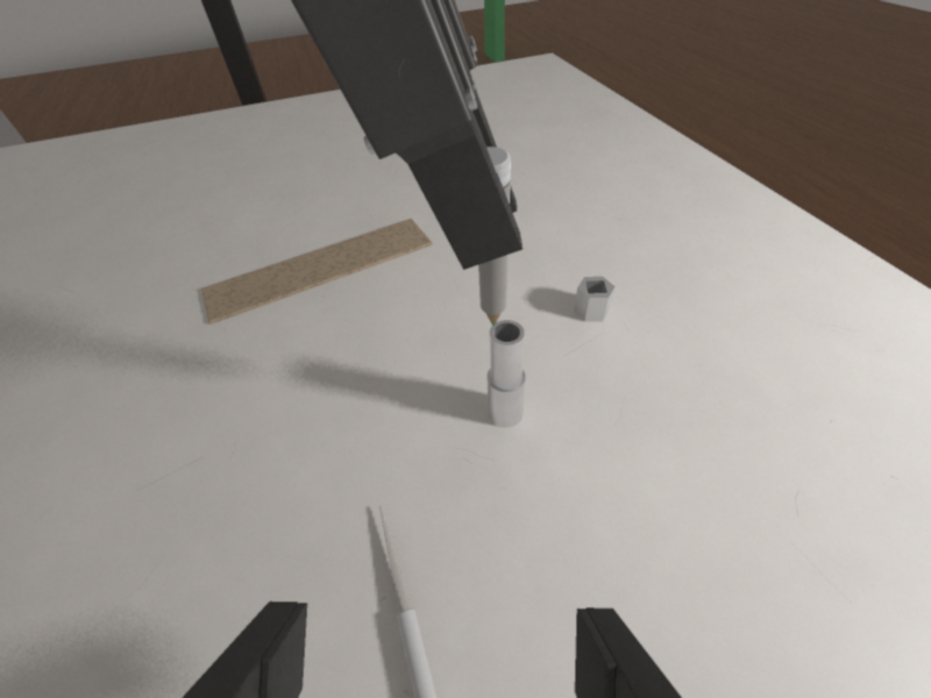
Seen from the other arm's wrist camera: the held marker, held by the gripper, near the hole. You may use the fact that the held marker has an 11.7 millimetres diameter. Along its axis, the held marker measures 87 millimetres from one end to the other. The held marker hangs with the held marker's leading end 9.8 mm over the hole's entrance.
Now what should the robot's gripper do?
Tilt the held marker's tail end 7.8° away from the camera, pivoting on its bottom. Shift the held marker 6.3 mm right and 4.8 mm away from the camera. Then push it straight in.
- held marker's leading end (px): (493, 325)
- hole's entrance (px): (506, 332)
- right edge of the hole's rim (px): (520, 332)
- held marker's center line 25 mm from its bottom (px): (493, 289)
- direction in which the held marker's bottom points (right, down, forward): [0.04, 0.56, 0.83]
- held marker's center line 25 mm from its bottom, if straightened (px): (492, 283)
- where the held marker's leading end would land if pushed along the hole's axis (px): (493, 339)
